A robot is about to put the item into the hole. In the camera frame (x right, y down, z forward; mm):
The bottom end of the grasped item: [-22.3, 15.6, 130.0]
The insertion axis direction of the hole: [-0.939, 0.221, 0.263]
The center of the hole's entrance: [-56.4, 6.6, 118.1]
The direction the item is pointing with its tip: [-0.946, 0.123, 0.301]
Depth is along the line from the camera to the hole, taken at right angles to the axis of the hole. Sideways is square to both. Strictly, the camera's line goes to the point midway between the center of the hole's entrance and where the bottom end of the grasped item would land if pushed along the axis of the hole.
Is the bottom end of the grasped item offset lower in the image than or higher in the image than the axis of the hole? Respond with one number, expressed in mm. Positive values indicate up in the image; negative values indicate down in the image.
-16.3
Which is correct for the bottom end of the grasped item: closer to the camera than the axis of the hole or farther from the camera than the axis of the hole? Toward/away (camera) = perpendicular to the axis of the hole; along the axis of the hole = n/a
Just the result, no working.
Farther
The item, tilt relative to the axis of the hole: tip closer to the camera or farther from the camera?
Farther
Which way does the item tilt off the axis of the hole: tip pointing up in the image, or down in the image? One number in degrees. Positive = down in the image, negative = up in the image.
-6
